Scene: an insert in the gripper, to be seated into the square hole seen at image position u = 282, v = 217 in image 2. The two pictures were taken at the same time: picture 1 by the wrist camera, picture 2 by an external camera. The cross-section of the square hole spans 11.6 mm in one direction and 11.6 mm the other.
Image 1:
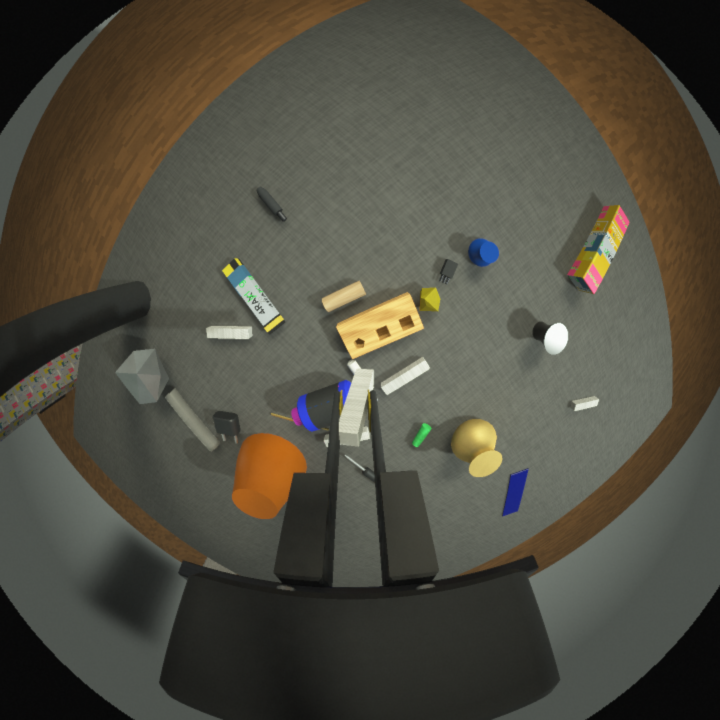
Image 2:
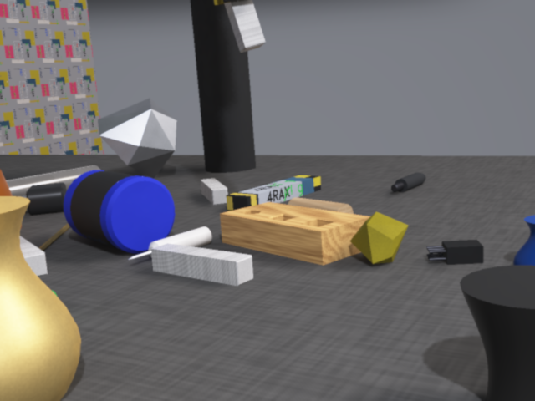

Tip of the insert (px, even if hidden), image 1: (365, 375)
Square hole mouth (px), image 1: (382, 333)
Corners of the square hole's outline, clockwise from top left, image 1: (374, 330), (386, 325), (390, 336), (379, 341)
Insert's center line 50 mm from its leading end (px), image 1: (349, 433)
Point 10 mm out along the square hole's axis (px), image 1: (383, 336)
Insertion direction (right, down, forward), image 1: [0.03, -0.36, 0.93]
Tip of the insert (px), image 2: (252, 48)
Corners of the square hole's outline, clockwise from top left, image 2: (267, 218), (283, 213), (298, 216), (282, 220)
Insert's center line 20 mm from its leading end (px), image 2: (240, 9)
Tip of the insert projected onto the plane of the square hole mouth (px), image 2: (264, 213)
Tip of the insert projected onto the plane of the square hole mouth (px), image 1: (366, 338)
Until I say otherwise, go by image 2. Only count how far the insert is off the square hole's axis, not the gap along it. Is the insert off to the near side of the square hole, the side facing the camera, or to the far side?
far
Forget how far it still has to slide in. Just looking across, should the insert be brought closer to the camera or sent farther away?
closer
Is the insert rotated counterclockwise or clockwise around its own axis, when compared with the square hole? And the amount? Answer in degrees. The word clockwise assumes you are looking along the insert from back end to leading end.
Clockwise, 24°
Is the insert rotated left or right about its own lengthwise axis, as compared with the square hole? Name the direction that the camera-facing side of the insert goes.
Left
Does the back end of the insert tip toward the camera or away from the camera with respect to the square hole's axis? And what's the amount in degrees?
Away, 5°
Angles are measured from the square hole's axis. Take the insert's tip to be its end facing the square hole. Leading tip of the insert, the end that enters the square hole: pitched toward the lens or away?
Toward the lens
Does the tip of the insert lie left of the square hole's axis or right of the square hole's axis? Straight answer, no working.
Left
